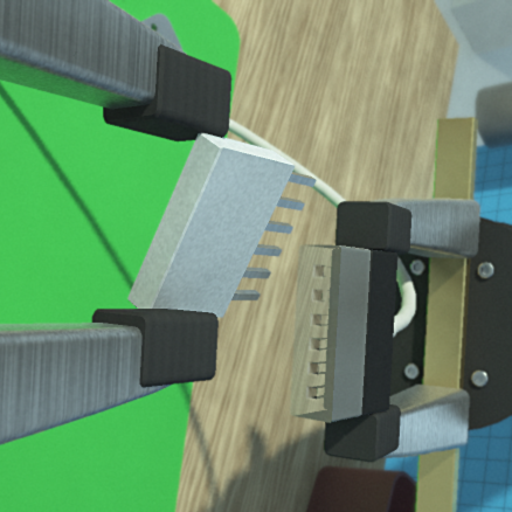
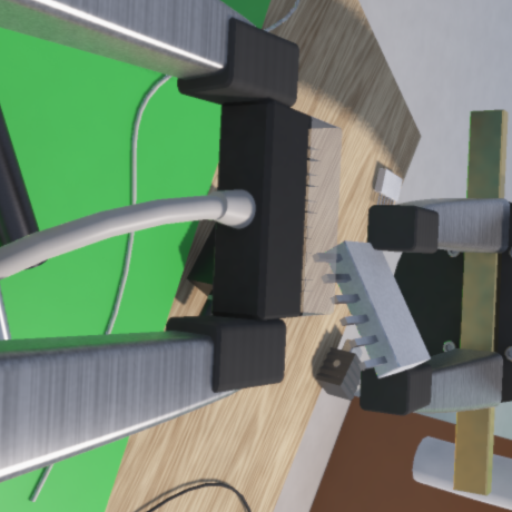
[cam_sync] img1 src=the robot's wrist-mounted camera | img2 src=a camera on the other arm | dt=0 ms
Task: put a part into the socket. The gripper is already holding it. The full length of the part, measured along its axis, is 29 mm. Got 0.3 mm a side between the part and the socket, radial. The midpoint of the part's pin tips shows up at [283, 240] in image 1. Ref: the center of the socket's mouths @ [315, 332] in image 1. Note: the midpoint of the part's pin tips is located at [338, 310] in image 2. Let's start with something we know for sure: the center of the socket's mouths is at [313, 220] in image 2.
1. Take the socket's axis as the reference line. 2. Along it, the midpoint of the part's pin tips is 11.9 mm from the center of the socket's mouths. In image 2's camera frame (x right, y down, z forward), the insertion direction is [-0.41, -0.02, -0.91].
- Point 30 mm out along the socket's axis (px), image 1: [213, 336]
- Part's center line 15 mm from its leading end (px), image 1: [230, 233]
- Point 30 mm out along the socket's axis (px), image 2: [379, 230]
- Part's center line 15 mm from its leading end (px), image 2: [370, 307]
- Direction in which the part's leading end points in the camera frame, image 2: [-0.41, -0.02, -0.91]
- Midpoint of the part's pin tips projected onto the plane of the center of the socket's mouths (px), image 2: [309, 312]
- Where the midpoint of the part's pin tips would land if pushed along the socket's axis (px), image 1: [319, 244]

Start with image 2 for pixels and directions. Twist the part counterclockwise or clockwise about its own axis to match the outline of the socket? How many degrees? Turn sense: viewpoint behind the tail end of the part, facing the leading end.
29° counterclockwise

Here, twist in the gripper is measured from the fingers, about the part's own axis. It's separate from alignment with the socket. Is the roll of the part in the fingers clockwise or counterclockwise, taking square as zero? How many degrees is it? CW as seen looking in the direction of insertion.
29° clockwise

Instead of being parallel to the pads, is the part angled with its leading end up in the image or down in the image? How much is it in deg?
0°

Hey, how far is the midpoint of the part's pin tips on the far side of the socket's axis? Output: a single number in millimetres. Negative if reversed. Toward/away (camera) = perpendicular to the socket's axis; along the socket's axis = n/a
+0.2

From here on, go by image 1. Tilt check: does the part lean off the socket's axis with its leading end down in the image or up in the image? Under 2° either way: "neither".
neither

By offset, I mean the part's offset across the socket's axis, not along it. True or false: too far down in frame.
False
